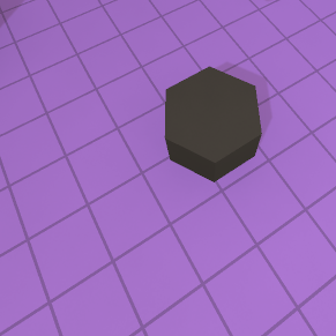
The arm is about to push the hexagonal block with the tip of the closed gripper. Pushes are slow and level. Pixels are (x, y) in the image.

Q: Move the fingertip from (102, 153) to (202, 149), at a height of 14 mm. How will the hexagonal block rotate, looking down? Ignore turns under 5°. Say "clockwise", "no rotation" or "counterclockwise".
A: counterclockwise
